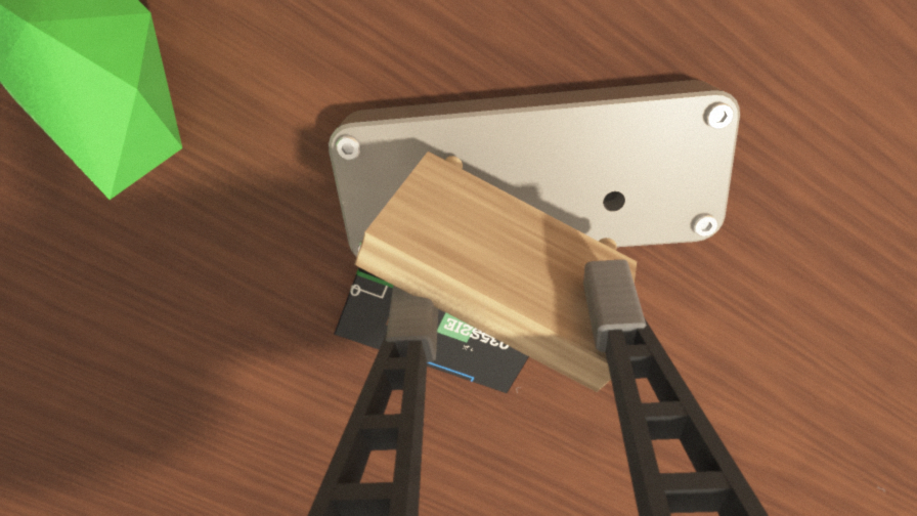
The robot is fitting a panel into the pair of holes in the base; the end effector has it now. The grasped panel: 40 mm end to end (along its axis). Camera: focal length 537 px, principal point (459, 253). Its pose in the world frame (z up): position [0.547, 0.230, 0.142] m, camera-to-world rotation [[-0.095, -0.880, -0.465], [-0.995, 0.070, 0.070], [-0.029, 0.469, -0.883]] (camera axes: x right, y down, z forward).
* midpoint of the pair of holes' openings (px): (530, 207)
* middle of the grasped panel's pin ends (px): (530, 203)
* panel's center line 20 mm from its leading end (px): (510, 253)
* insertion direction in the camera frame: [0.03, -0.47, 0.88]
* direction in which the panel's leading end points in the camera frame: [0.32, -0.60, 0.73]
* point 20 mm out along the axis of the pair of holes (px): (538, 243)
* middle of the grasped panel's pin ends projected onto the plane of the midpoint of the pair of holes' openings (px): (528, 195)
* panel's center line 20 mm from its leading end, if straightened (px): (539, 240)

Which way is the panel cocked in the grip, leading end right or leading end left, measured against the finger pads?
right

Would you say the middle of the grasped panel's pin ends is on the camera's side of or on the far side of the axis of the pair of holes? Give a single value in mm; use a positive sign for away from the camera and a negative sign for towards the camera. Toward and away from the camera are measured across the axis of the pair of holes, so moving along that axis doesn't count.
-3.3

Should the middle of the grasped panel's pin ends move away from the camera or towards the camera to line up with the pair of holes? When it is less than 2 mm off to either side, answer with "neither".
away

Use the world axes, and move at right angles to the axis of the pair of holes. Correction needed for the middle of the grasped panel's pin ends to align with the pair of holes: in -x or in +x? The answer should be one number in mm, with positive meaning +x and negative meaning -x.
-3.3

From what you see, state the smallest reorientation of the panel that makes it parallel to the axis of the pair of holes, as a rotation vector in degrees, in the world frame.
[18, 10, 0]

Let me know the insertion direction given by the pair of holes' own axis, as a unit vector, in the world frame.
[0.00, 0.00, -1.00]

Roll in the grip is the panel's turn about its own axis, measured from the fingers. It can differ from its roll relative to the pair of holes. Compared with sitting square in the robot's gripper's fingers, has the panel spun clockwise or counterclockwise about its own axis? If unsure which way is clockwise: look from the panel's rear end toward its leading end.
clockwise

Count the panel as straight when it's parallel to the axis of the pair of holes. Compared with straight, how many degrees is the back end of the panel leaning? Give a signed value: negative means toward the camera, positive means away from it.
+7°

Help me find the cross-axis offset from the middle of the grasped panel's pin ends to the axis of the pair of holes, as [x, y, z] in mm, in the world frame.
[-3.3, -0.2, 0.0]

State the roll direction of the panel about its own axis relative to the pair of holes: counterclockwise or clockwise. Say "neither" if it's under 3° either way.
clockwise

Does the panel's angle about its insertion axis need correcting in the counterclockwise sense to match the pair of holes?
Yes.
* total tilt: 20°
